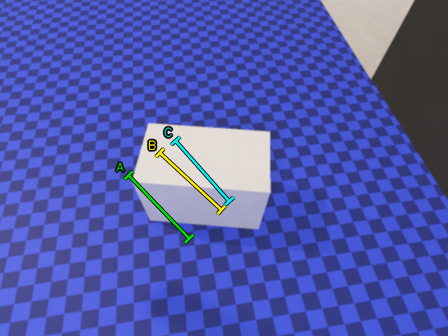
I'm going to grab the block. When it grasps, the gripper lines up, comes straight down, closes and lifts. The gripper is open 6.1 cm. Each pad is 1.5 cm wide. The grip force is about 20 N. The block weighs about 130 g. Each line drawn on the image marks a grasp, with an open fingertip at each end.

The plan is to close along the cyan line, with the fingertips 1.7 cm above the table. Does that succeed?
No
